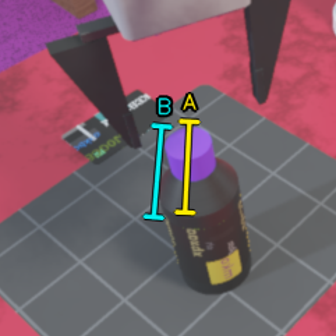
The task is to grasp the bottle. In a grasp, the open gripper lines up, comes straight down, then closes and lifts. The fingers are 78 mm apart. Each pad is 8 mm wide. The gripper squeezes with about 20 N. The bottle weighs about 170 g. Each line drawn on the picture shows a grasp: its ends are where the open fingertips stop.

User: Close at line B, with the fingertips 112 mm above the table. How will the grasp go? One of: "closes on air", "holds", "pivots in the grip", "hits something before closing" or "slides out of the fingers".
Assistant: closes on air
